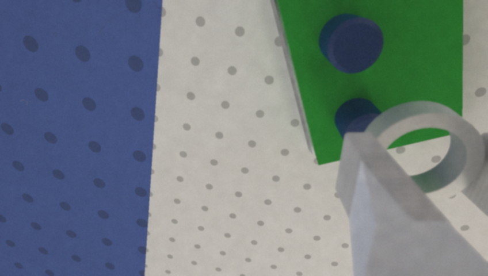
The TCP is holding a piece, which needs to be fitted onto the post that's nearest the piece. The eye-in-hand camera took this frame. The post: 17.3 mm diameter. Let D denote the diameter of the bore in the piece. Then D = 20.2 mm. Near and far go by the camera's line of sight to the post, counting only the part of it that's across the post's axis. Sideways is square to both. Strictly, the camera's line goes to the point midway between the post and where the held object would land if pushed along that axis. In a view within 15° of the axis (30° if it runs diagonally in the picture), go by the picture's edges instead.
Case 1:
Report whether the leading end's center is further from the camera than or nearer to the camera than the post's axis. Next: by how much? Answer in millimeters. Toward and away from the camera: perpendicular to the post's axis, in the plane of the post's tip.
nearer, 3.0 mm
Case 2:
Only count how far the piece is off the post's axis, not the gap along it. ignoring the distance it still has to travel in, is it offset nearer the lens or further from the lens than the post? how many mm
nearer the lens, 3.0 mm
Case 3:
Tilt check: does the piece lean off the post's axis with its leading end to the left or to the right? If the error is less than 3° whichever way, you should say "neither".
right
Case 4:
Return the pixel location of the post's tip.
(369,137)
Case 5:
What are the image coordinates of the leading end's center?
(410,146)
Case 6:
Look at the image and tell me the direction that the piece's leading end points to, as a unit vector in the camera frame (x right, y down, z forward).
[0.16, -0.45, 0.88]
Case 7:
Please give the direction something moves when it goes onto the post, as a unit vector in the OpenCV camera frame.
[0.06, -0.45, 0.89]
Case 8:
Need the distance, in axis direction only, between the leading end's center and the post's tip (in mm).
20.4 mm
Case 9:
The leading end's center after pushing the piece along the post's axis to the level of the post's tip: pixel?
(384,118)
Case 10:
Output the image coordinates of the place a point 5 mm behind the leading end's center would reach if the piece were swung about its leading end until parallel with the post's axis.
(418,155)
